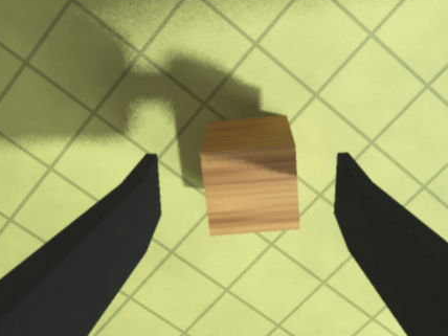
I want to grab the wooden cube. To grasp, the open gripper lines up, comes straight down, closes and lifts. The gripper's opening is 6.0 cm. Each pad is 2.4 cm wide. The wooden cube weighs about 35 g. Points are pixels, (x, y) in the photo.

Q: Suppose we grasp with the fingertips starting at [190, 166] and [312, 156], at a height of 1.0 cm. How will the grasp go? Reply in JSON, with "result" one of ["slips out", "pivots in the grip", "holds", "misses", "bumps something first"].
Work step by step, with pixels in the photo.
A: Way in: clear.
The fingers overlap it by 2.9 cm from their tips.
Width at the pads: 3.8 cm
Once gripped, the pads press on it head-on.
Weight: about 35 g
Center of mass: [251, 171], 0.1 cm horizontally from the middle of where it's gripped
The pads can hold that.
Answer: {"result": "holds"}
